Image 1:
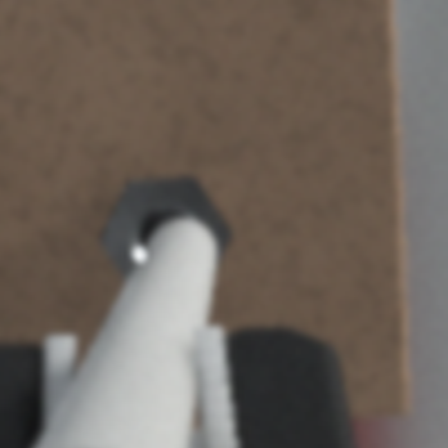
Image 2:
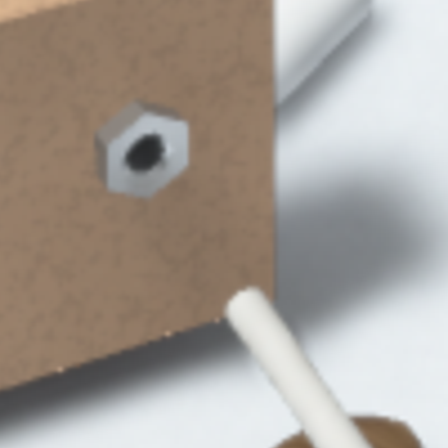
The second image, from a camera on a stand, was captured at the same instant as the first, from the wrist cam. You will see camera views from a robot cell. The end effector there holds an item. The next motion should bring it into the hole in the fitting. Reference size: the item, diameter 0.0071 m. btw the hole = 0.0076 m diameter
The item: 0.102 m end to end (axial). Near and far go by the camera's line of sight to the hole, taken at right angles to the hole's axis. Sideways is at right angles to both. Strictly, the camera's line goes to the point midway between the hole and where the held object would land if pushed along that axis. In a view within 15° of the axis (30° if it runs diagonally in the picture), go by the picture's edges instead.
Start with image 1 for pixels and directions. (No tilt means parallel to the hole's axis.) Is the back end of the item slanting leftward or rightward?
It slants leftward.
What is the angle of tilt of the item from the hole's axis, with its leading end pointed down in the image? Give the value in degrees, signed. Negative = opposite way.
1
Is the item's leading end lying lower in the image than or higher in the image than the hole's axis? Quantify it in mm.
4 mm higher
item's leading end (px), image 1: (182, 253)
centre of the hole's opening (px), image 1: (166, 238)
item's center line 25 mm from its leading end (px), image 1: (172, 284)
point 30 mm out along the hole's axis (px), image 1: (174, 269)
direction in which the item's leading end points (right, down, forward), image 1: [0.02, -0.14, 0.99]
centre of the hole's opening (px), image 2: (147, 156)
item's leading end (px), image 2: (245, 306)
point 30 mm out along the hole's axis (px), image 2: (225, 251)
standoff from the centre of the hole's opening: 45 mm
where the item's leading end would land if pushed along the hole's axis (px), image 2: (127, 160)
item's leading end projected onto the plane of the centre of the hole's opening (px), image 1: (168, 209)
